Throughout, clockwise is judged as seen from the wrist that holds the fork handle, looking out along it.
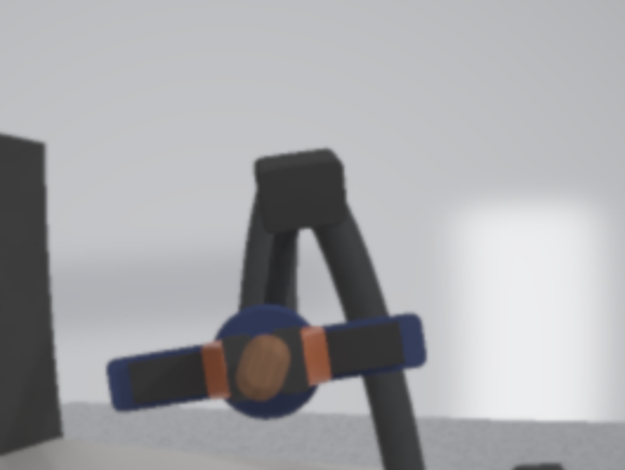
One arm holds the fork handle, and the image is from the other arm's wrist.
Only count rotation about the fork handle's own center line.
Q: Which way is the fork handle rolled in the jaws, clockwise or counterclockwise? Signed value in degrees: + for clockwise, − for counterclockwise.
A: -27
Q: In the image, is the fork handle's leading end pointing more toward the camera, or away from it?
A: Toward
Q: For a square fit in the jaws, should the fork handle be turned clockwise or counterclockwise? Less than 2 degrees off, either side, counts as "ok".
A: Clockwise
